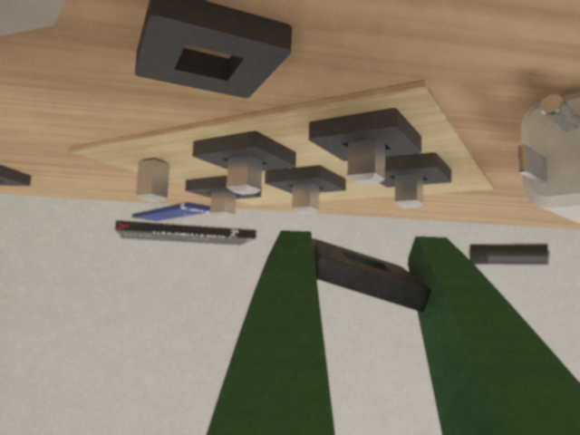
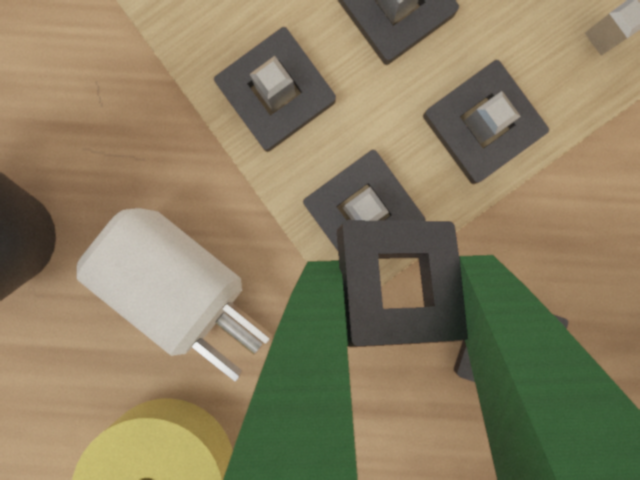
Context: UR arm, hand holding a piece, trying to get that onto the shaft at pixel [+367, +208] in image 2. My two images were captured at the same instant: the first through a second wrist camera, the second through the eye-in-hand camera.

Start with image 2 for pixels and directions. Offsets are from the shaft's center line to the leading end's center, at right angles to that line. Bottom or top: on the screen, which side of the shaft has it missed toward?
bottom
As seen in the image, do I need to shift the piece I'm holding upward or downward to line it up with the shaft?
upward
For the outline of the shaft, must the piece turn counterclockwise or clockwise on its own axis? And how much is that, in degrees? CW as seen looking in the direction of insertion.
Counterclockwise, 34°
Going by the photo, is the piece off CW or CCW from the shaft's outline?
It's off 34° CW.
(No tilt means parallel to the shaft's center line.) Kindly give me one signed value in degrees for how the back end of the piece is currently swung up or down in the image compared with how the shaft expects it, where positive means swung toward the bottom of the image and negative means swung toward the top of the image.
-15°
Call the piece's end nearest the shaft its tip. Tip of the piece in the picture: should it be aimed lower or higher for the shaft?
higher
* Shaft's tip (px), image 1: (366, 181)
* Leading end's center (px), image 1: (366, 261)
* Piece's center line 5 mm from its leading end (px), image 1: (359, 280)
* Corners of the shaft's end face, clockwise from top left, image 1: (353, 180), (371, 178), (378, 183), (360, 184)
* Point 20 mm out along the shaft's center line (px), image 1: (365, 250)
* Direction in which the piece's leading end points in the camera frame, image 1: [0.31, -0.95, -0.09]
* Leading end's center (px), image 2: (397, 284)
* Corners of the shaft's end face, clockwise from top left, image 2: (352, 206), (369, 193), (382, 210), (364, 223)
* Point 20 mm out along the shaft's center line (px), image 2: (374, 203)
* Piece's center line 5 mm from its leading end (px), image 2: (405, 280)
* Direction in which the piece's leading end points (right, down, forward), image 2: [-0.24, 0.26, 0.94]
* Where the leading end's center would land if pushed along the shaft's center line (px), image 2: (384, 276)
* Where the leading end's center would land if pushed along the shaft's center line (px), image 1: (367, 165)
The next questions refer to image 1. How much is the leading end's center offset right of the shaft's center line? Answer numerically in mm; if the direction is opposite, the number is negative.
+0.2
